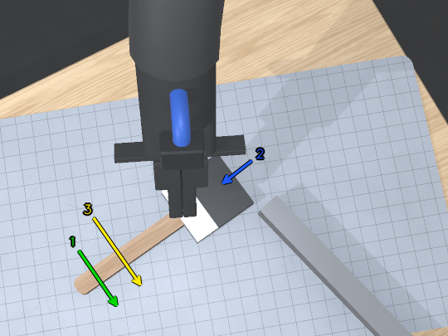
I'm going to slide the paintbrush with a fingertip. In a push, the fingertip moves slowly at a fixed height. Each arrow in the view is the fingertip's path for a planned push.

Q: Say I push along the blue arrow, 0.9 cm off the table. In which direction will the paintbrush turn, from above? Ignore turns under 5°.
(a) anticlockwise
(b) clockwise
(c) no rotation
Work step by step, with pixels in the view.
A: The push goes from (251, 161) to (223, 182).
In the view, it goes mostly left.
The center of mass is at (179, 217).
The push's line passes through the center of mass.
Pushing left, through the center of mass, slides it with almost no turn.
Answer: c
